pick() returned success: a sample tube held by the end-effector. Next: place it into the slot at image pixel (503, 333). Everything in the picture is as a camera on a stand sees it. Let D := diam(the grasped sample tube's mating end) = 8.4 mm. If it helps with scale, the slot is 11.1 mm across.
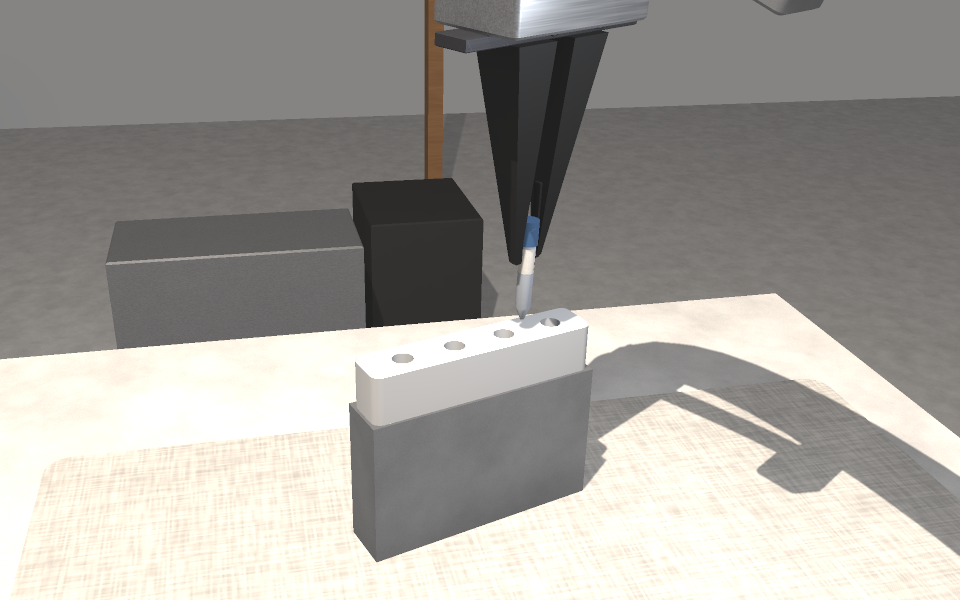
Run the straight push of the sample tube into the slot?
No. Move the sample tube 9 mm to the left and 6 mm nearer to the camera. Then push it straight in.
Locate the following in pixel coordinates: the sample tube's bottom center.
(521, 318)
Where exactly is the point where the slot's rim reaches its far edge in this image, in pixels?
(504, 329)
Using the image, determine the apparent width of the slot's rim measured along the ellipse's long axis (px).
21
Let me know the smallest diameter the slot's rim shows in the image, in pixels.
9
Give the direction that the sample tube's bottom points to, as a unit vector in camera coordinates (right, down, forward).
[-0.06, 0.89, 0.44]
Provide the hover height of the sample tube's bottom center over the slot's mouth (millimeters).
7
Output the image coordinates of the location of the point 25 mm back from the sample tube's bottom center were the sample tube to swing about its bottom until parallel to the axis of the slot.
(523, 275)
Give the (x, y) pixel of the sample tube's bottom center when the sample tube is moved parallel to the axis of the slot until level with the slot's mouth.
(521, 329)
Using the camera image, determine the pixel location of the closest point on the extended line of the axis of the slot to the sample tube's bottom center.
(504, 322)
